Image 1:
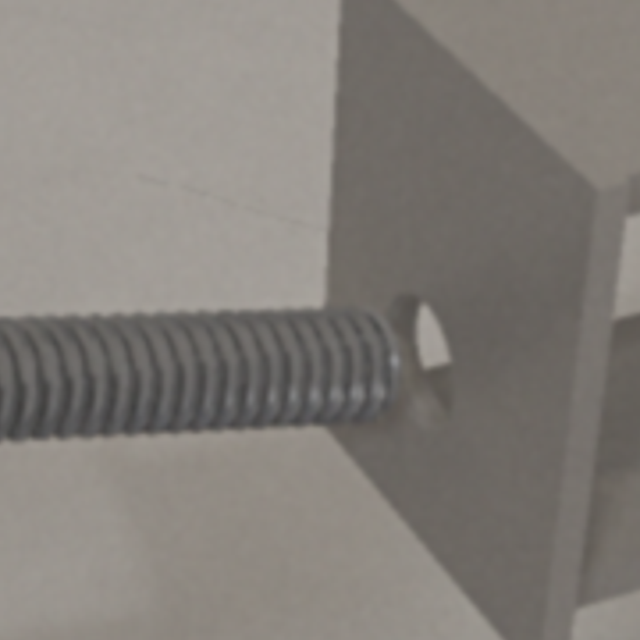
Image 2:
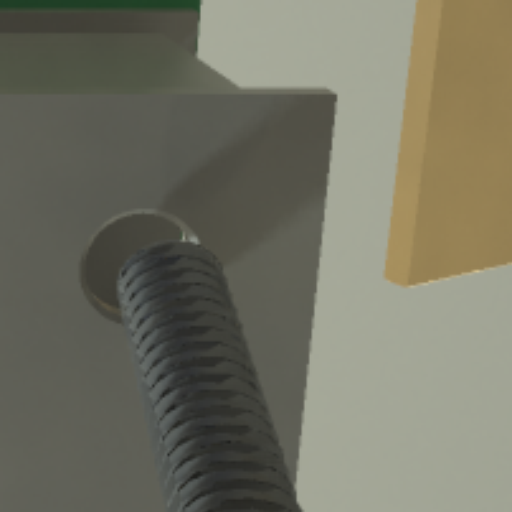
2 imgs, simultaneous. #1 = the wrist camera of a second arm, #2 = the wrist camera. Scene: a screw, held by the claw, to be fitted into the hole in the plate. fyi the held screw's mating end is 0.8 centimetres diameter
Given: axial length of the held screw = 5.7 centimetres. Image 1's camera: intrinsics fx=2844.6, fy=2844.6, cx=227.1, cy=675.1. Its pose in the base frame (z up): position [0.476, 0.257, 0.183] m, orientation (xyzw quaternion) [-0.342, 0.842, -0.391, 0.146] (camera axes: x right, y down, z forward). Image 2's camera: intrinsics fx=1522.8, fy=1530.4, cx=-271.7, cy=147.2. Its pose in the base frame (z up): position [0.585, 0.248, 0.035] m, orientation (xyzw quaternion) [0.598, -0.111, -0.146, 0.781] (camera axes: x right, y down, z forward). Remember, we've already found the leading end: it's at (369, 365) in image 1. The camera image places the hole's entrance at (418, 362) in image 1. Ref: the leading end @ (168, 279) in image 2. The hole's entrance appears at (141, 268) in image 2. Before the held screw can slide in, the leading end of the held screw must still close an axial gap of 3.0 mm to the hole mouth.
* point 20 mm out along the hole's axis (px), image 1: (145, 433)
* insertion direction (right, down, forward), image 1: [0.90, -0.26, 0.34]
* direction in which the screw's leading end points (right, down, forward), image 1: [0.82, -0.09, 0.56]
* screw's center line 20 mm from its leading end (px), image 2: (219, 465)
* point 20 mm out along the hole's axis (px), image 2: (222, 373)
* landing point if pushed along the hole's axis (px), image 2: (157, 266)
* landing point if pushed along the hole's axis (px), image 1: (409, 354)
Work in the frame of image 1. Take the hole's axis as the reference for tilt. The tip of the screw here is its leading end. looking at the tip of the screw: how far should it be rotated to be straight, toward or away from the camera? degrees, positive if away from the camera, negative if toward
-14°
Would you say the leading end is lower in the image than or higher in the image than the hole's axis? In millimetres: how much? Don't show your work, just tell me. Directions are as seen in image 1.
higher, 0.7 mm
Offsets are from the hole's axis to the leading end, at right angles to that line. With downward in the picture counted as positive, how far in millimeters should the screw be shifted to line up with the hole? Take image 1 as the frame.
+0.7 mm
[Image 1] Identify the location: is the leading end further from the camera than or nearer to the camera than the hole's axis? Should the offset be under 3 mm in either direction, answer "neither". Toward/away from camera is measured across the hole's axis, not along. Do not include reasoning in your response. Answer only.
neither
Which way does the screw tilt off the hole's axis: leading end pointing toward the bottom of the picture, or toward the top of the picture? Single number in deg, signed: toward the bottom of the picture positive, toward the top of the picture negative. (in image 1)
9
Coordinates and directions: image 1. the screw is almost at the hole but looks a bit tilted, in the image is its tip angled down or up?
its tip is angled down.
